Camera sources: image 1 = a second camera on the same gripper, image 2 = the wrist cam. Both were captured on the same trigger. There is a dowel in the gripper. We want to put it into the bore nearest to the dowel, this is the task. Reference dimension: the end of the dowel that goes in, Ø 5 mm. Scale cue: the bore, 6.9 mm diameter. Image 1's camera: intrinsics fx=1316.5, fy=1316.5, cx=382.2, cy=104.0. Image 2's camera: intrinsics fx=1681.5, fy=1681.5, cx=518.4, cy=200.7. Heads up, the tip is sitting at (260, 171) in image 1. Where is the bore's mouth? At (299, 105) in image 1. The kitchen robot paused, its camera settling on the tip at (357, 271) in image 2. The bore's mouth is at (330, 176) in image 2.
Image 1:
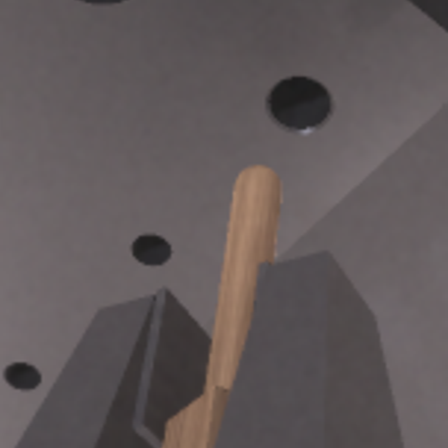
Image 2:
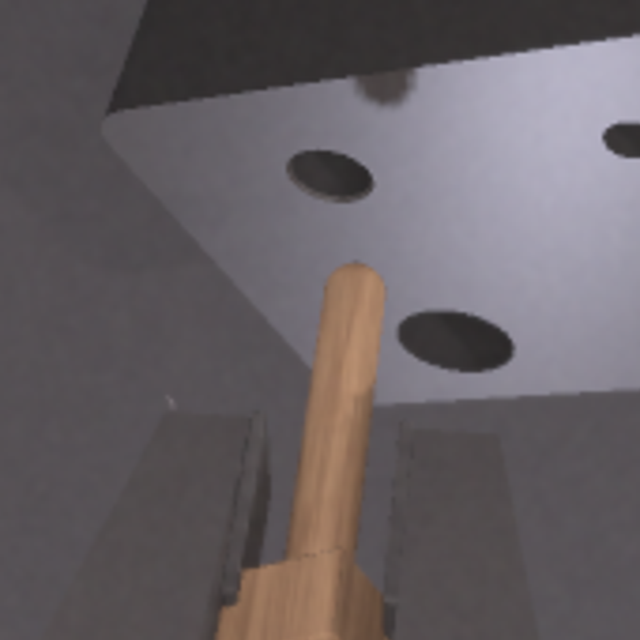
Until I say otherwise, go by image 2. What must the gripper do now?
Swing the dowel's rear end 4 deg left and 12 deg away from the camera, pivoting on its tip. Shift the dowel 4.2 mm left and 1.5 mm away from the camera. Then push it straight in.
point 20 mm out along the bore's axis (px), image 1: (287, 213)
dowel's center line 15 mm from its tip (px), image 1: (246, 284)
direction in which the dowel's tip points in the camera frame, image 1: [0.03, -0.70, 0.71]
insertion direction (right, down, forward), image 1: [0.01, -0.53, 0.85]
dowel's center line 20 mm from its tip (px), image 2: (331, 469)
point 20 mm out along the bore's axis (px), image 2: (276, 380)
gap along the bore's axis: 9.4 mm
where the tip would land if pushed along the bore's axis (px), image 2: (379, 179)
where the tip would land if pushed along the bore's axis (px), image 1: (267, 123)
